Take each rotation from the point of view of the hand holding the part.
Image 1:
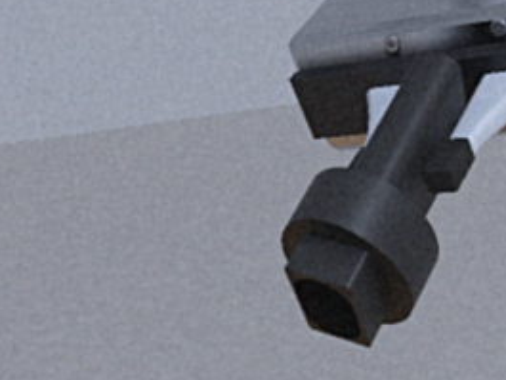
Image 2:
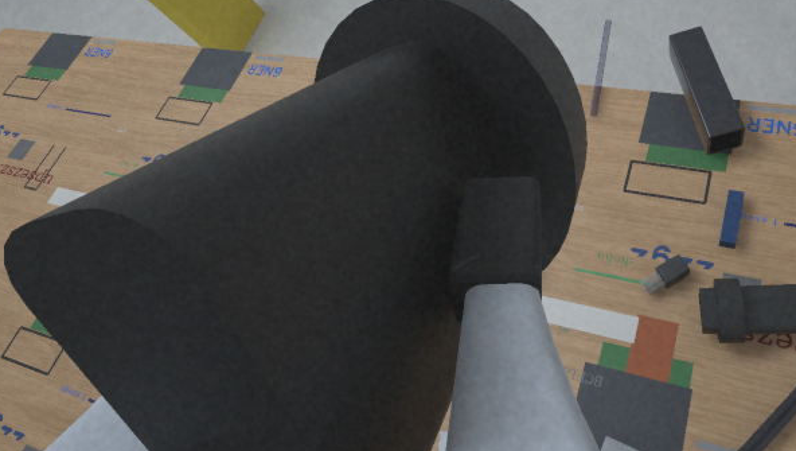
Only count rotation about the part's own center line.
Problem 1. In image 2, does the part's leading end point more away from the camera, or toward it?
away
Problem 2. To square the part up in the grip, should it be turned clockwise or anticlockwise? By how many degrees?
clockwise, 16°
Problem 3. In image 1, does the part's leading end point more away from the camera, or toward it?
toward
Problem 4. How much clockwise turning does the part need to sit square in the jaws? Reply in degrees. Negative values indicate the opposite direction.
+16
